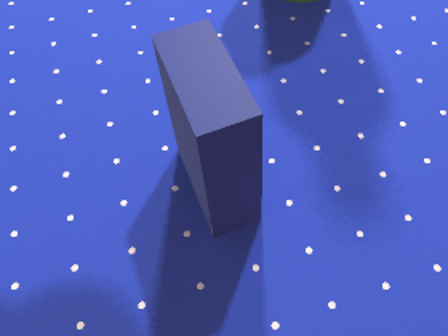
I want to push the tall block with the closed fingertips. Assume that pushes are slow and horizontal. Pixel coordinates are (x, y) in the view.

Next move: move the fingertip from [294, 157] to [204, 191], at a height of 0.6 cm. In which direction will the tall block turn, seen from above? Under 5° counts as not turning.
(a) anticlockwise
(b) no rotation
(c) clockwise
c
